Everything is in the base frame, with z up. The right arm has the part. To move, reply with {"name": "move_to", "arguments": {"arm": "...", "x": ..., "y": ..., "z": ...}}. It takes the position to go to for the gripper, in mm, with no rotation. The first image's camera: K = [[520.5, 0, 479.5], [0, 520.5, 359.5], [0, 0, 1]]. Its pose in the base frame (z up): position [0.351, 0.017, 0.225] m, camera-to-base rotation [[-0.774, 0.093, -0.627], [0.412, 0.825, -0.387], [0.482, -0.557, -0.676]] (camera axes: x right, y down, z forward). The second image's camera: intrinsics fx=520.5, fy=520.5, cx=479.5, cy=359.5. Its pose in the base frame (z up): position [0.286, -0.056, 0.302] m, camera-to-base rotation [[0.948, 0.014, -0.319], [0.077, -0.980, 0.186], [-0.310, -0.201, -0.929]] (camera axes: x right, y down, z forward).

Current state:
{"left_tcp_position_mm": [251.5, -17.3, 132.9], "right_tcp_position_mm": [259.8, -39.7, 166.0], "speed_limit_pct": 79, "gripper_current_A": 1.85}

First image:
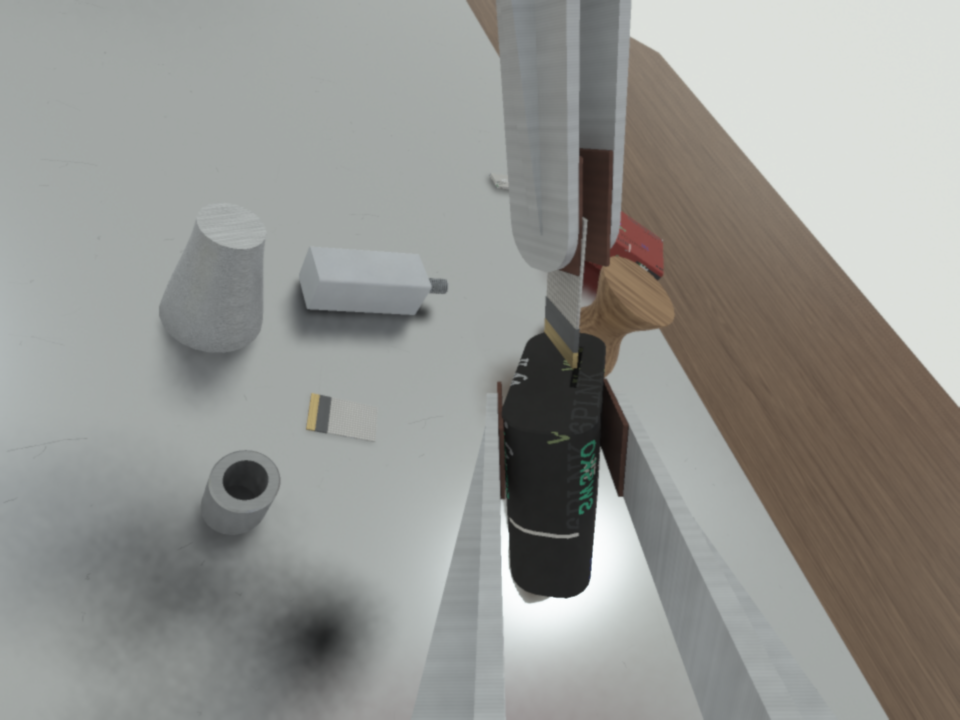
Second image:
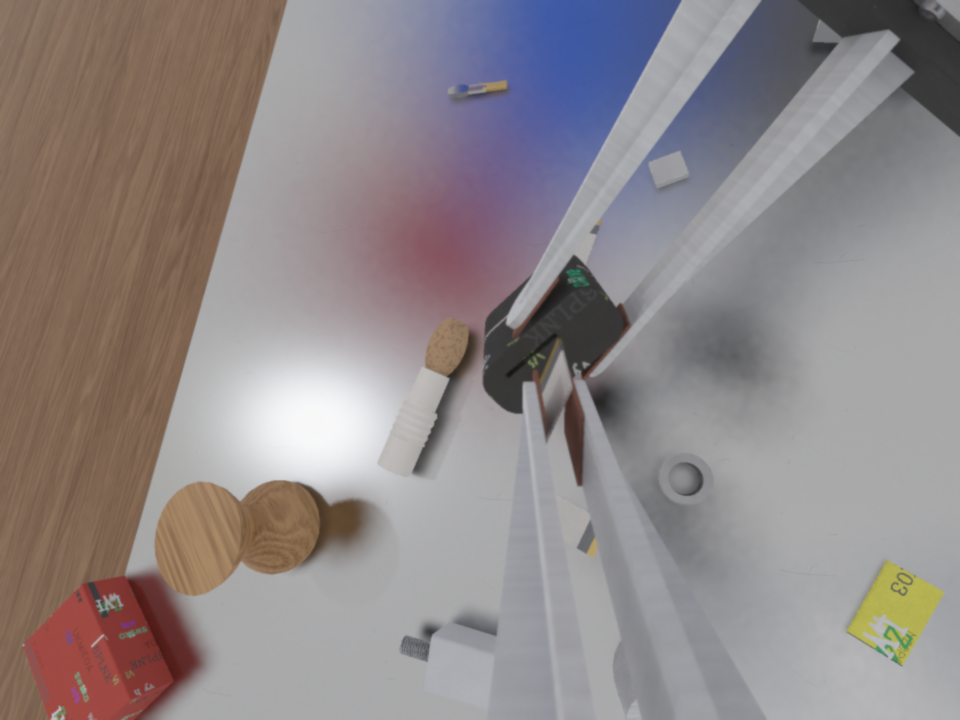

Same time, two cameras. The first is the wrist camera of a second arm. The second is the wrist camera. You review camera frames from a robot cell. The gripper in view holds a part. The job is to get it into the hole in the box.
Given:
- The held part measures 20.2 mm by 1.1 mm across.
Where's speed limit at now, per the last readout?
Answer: 79%
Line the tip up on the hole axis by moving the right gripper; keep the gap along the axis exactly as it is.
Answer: {"name": "move_to", "arguments": {"arm": "right", "x": 255.7, "y": -38.8, "z": 168.1}}
